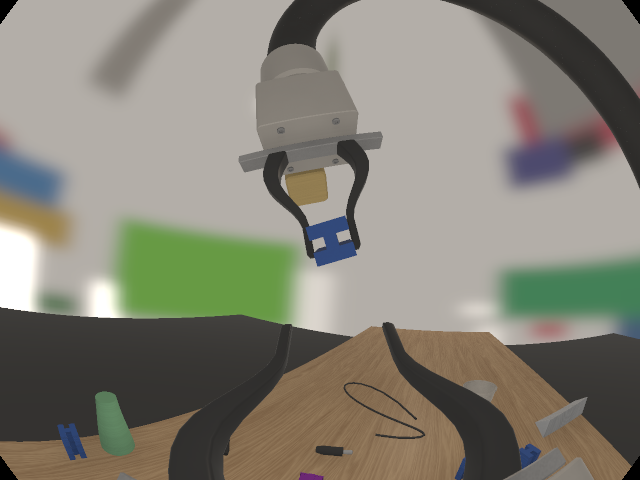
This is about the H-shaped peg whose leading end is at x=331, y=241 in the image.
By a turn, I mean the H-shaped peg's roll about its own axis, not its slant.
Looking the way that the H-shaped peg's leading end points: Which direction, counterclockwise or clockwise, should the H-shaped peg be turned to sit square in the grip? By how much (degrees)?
counterclockwise, 6°
